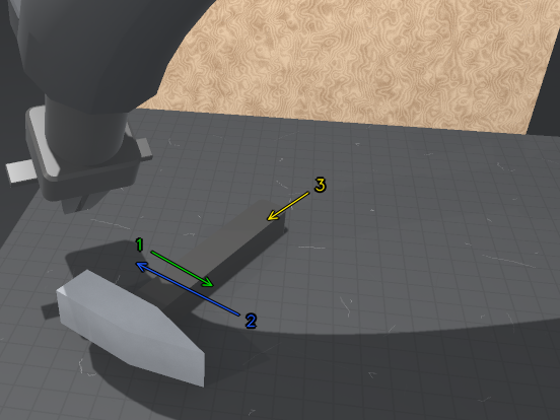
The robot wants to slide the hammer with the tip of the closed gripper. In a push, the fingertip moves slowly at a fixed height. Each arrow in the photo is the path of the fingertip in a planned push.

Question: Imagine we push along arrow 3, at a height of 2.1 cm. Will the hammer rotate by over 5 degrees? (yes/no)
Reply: no
